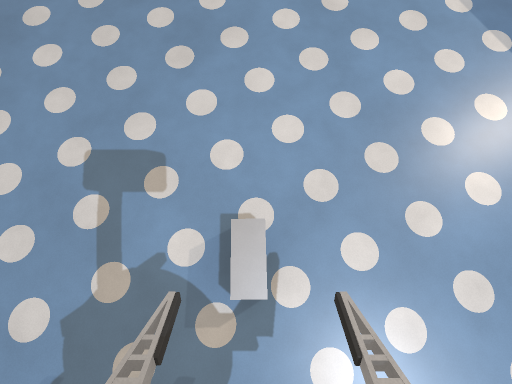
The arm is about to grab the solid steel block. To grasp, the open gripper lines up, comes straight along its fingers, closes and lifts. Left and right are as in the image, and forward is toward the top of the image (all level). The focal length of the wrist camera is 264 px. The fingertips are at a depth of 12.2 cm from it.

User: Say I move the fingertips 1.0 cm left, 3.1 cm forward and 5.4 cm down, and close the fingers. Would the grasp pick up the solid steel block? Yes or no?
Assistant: Yes

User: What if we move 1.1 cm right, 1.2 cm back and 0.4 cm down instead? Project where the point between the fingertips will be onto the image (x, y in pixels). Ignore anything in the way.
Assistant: (281, 323)

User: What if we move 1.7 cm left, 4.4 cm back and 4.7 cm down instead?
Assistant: (228, 374)
